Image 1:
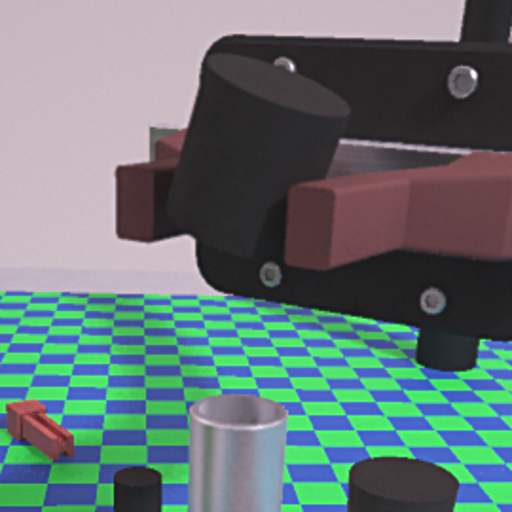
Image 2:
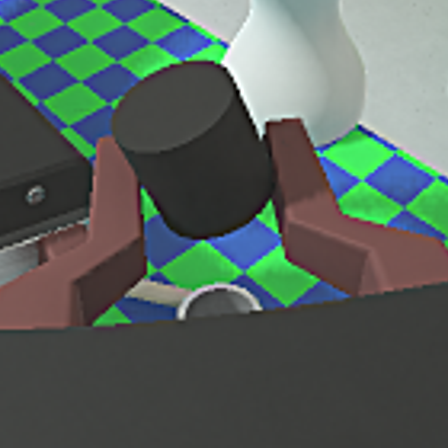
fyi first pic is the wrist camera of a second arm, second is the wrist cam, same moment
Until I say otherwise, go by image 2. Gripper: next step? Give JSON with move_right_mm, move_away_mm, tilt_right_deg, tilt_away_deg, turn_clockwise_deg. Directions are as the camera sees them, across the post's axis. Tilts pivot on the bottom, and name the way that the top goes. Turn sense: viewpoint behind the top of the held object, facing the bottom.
{"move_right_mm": 0.5, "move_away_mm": -4.4, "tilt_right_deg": 20, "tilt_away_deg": -1, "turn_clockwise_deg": 0}
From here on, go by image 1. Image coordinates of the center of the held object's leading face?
[232, 227]
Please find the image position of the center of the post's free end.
[239, 409]
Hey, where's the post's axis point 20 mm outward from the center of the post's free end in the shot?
[244, 290]
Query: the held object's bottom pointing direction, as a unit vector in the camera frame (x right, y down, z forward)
[-0.31, 0.76, 0.58]
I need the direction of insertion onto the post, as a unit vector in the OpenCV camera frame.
[-0.05, 0.91, 0.41]
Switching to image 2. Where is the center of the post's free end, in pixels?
[220, 316]
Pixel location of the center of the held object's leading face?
[218, 193]
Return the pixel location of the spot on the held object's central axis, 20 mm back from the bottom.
[174, 109]
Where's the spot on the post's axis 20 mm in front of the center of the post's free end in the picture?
[221, 250]
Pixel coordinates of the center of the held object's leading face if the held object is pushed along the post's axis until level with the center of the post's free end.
[217, 297]
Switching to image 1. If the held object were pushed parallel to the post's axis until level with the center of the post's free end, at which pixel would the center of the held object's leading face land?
[225, 417]
